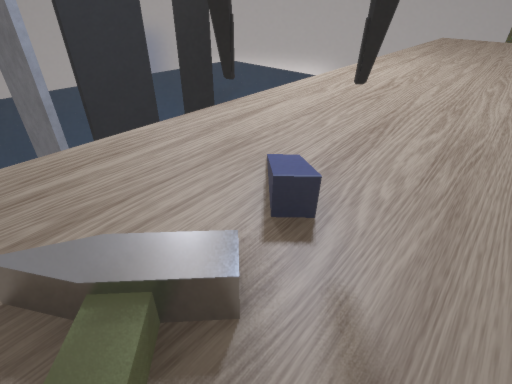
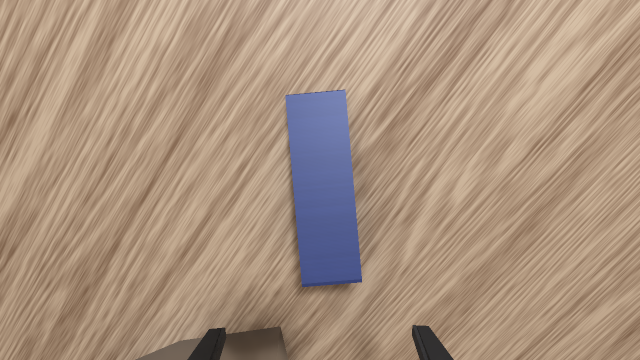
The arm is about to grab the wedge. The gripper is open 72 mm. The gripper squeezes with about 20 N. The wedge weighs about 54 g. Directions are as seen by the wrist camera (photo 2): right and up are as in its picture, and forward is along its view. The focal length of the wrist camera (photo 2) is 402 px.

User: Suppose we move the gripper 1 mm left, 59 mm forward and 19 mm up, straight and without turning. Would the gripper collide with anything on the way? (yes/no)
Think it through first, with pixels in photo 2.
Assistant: Path of the gripper's tip: [319, 331] to [318, 253]
Height above the table: 91 mm to 29 mm
Nothing is in the way.
Answer: no

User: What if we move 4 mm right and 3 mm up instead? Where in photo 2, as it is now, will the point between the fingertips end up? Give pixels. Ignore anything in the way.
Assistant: [328, 322]

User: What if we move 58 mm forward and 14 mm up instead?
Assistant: [319, 262]
